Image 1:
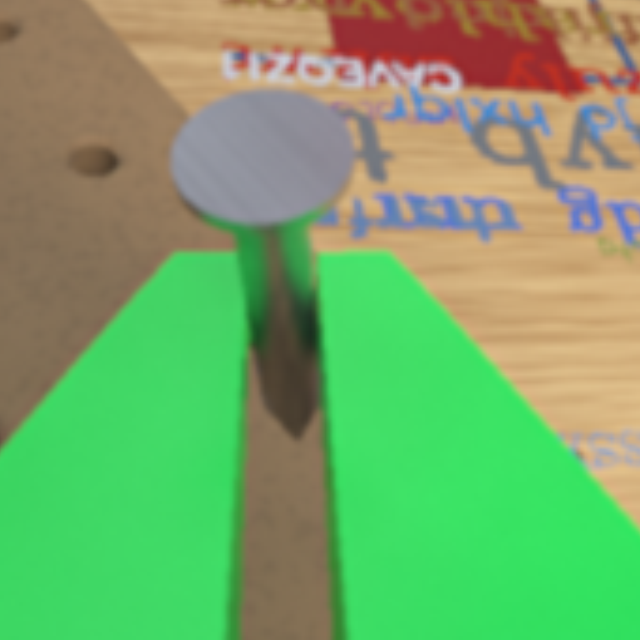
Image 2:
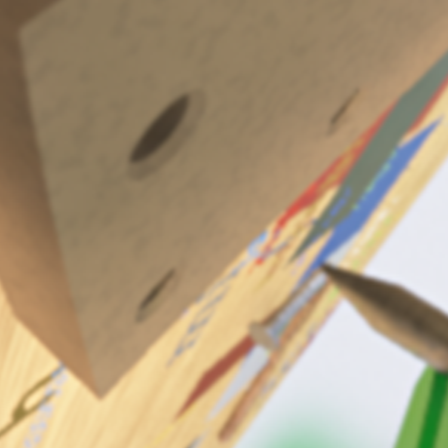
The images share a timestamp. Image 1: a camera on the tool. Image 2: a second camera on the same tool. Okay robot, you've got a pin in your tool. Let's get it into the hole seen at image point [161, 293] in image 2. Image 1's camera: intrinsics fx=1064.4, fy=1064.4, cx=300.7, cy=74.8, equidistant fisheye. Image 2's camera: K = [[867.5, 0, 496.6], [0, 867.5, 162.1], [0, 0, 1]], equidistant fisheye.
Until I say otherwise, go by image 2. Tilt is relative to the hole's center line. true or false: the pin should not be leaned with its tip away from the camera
true
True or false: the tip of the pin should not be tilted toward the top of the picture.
False
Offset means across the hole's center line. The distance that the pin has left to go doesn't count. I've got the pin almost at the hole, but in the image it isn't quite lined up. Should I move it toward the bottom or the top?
bottom
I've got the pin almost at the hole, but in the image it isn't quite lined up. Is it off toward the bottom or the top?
top
